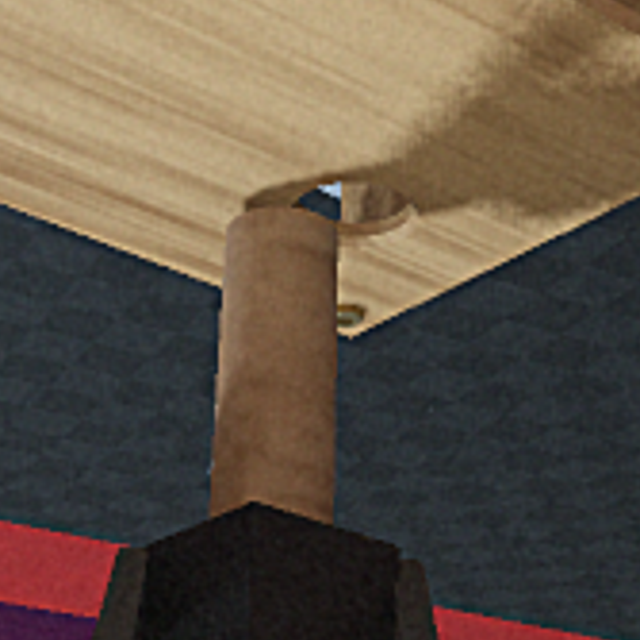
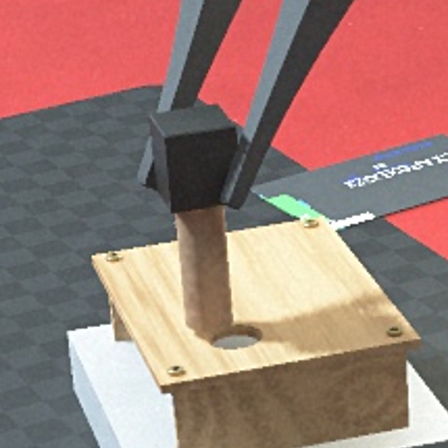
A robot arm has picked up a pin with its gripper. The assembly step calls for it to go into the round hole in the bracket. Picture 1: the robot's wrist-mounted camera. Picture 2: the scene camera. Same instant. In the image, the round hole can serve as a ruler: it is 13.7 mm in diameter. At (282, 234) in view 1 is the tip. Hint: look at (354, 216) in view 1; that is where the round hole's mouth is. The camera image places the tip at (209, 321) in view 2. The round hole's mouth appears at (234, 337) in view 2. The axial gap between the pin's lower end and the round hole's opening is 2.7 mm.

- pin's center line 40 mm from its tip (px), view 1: (268, 577)
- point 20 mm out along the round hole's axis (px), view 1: (353, 375)
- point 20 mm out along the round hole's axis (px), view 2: (229, 269)
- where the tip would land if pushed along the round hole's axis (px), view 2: (210, 330)
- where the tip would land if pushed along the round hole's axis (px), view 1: (282, 214)

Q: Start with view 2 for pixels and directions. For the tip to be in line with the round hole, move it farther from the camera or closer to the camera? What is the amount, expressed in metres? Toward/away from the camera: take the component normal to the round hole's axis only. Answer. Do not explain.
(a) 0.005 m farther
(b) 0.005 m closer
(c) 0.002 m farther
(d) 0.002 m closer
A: b

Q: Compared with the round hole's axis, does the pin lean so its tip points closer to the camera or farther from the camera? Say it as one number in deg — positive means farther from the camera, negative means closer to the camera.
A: 0

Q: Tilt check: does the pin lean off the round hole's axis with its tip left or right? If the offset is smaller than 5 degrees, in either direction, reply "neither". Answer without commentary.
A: neither

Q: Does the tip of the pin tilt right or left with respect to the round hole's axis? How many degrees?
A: 0 degrees

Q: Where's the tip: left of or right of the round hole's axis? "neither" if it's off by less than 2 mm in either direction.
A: left

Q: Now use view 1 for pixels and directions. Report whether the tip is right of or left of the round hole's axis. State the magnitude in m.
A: left, 0.008 m

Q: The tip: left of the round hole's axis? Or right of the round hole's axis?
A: left
